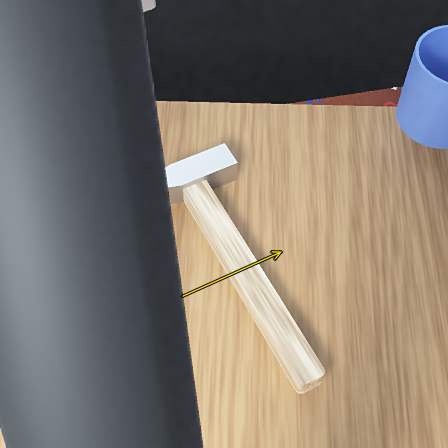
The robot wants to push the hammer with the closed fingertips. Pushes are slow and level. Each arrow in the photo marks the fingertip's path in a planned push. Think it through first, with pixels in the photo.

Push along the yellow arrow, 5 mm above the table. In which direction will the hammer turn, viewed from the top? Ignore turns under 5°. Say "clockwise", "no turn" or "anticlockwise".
Center of mass: (198, 188)
Path: (182, 296) to (280, 252)
Looking along the push, its line passes 85 mm right of the center of mass.
Pushing on the right turns it counterclockwise.
Answer: anticlockwise
